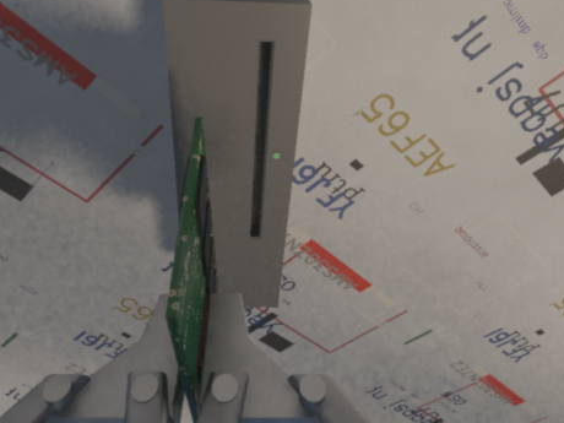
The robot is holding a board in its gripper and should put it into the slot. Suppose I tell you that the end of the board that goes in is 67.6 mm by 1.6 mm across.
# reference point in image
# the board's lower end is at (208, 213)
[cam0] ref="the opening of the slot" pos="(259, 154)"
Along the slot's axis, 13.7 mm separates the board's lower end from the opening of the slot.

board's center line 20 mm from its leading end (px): (203, 277)
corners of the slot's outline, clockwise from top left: (259, 42), (272, 42), (259, 238), (250, 237)
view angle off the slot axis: 34.1 degrees
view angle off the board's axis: 49.2 degrees
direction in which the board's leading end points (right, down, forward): [-0.03, -0.60, 0.80]
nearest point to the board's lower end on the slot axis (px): (259, 182)
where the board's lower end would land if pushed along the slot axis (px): (213, 183)
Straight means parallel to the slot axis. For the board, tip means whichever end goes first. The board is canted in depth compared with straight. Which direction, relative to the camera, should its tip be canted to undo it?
Away from the camera
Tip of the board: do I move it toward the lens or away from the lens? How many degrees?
Away from the lens, 6.6°
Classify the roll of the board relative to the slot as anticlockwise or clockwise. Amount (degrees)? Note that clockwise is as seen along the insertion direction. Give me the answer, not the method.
2.4 degrees anticlockwise
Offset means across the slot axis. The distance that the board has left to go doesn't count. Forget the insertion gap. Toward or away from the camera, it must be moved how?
Toward the camera
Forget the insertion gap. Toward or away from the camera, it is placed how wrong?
Too far away from the camera
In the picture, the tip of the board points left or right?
left
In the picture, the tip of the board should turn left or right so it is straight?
right
